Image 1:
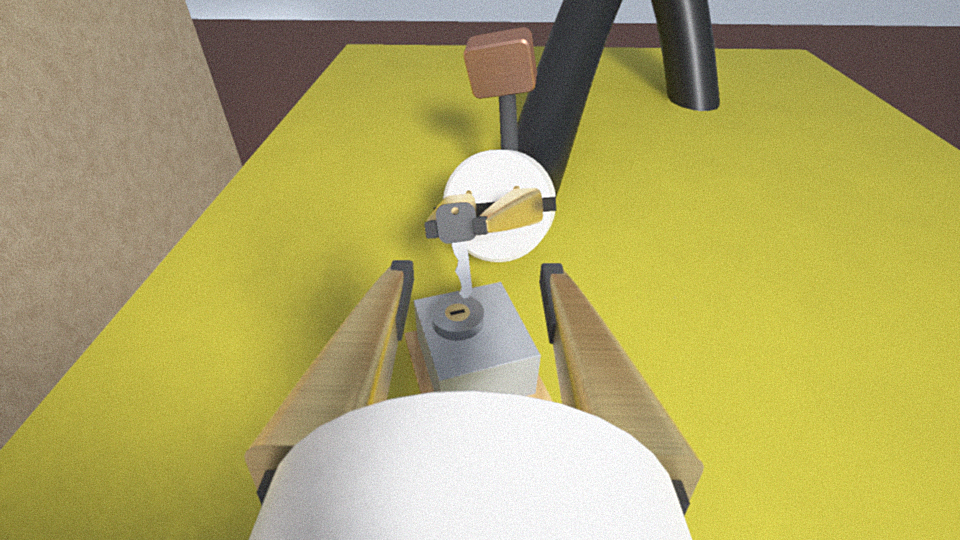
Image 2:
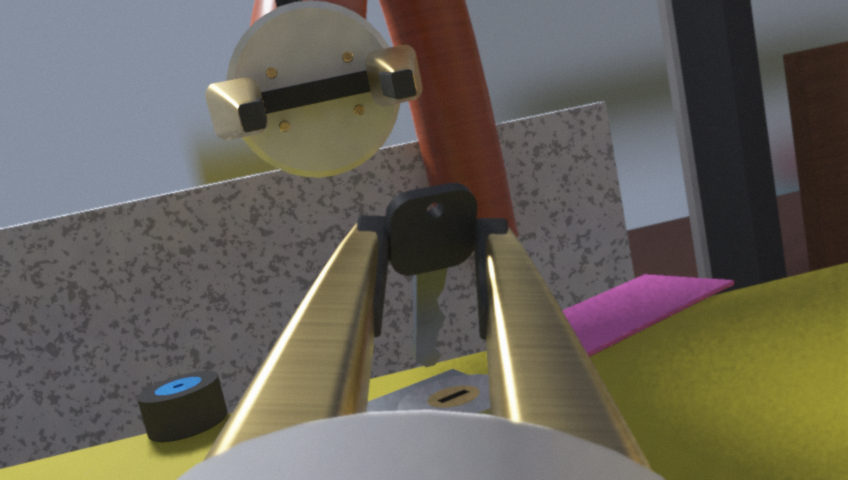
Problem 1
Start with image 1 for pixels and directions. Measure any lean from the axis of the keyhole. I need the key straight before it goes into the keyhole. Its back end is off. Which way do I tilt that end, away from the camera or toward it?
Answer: Toward the camera.
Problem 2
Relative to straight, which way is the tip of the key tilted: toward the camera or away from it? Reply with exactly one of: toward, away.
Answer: toward
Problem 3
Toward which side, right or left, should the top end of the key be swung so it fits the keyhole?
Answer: right
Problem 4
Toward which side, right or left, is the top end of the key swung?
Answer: left
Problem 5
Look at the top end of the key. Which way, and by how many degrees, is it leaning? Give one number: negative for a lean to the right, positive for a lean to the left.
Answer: +5.2°
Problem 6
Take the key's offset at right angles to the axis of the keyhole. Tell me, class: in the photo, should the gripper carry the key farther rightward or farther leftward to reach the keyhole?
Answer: It should carry it farther leftward.
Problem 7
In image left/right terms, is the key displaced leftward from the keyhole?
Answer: No
